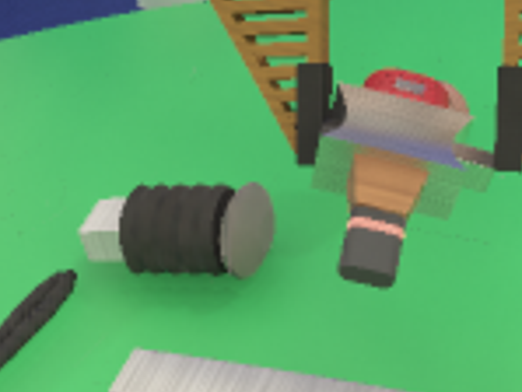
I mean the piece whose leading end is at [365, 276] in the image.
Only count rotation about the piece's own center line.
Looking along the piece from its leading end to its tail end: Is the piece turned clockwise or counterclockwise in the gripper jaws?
clockwise
